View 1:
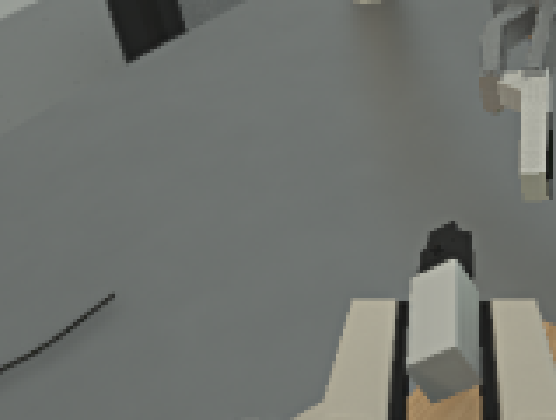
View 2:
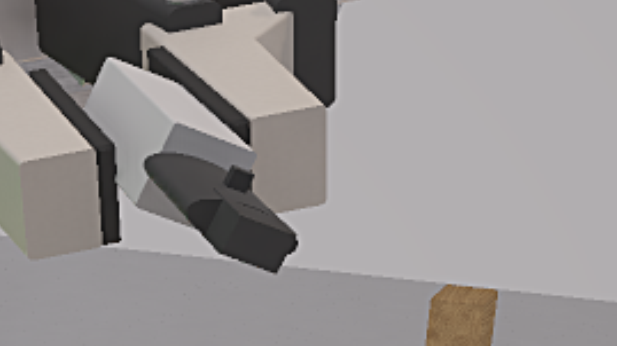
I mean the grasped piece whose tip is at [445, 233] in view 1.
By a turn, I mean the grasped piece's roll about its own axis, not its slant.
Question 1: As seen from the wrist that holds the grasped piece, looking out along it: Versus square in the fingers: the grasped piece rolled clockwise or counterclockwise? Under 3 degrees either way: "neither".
counterclockwise
